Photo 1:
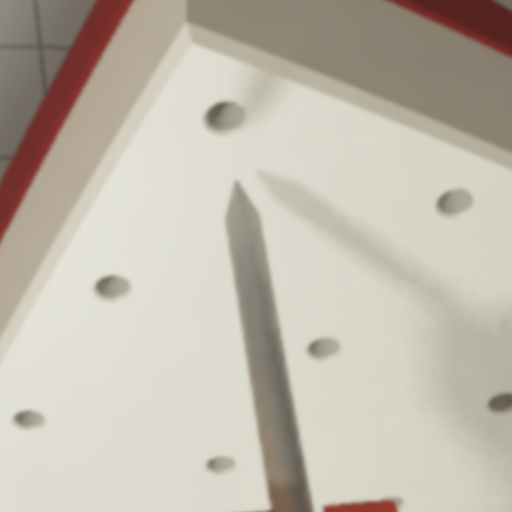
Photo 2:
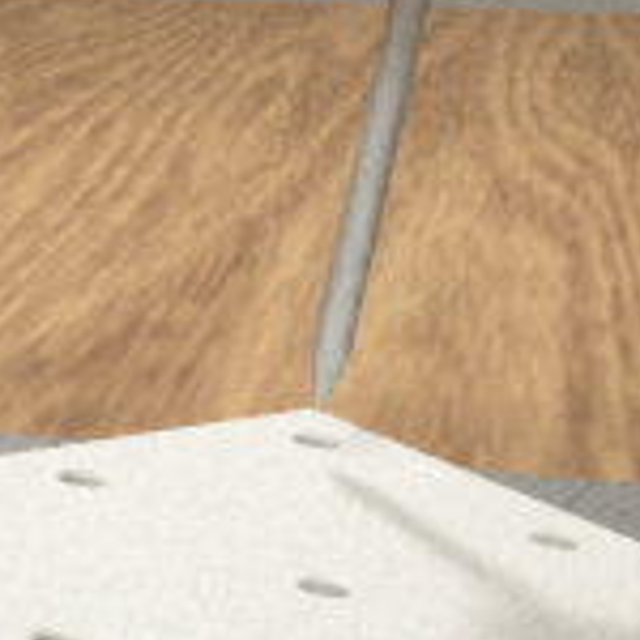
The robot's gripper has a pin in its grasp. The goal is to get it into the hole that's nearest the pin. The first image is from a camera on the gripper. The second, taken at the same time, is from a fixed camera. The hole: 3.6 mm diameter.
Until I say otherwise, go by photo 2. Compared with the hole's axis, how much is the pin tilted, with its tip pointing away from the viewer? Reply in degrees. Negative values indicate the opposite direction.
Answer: 1

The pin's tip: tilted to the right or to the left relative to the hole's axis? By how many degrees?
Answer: 4° left

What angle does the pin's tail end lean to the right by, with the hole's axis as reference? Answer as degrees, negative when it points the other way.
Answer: 4

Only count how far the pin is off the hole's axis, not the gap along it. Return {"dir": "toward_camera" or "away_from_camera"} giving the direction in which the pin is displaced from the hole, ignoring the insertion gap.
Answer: {"dir": "toward_camera"}

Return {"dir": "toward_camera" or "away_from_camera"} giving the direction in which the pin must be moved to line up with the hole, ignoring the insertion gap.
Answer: {"dir": "away_from_camera"}
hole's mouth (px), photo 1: (226, 118)
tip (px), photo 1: (236, 181)
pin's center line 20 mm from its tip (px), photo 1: (265, 353)
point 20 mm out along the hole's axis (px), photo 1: (236, 285)
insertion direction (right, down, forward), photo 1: [-0.11, -0.84, 0.53]
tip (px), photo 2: (317, 411)
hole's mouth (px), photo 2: (317, 440)
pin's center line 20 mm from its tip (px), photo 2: (371, 169)
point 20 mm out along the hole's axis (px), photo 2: (354, 199)
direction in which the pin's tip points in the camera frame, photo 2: [-0.22, 0.95, 0.23]
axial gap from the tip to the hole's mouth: 4 mm
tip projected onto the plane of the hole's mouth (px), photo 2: (310, 456)
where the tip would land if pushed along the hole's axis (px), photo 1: (234, 153)

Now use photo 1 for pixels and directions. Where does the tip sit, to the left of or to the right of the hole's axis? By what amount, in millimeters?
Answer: 1 mm right
